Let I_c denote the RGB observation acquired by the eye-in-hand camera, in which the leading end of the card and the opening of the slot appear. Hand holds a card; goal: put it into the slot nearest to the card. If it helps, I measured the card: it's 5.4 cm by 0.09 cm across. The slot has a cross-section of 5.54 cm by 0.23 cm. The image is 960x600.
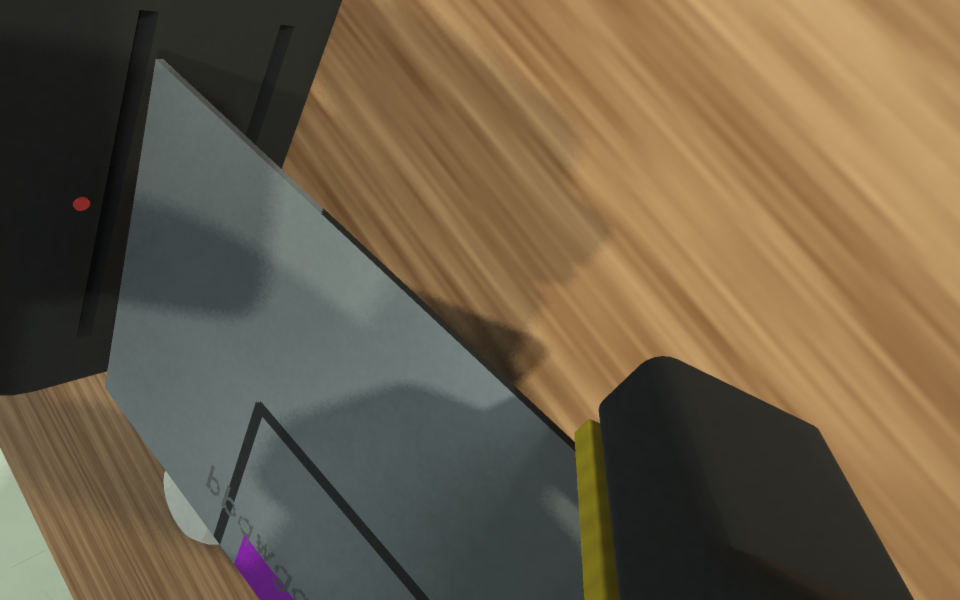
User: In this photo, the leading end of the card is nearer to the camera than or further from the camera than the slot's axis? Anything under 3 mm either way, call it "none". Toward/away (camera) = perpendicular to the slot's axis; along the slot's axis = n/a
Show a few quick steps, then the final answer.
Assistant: Tip at [129, 245], slot at [111, 200]
Gap along the axis ≈ 6.2 mm
Pushed straight in, it lands at [107, 216]
Its miss has a component of 13.0 px further from the camera
Scale that way ≈ 5.31 px/mm
Offset = 13.0 / 5.31 = 2.4 mm
Answer: none

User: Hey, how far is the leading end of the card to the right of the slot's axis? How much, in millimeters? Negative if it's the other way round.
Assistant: -1.6

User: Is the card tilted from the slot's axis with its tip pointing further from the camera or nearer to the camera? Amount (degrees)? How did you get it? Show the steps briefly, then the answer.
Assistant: If it were straight, the card would be seen about 50° from end-on
It's seen about 46° from end-on
Its back end leans 50 - 46 = 4° nearer to the camera, so its tip points further from the camera
Answer: Further, 4 deg
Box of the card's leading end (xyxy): [105, 69, 160, 380]
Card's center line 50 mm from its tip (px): [358, 515]
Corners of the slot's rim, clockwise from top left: [139, 10], [158, 12], [91, 335], [76, 338]
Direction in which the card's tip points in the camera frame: [-0.69, -0.61, 0.39]
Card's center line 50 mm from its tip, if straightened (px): [343, 539]
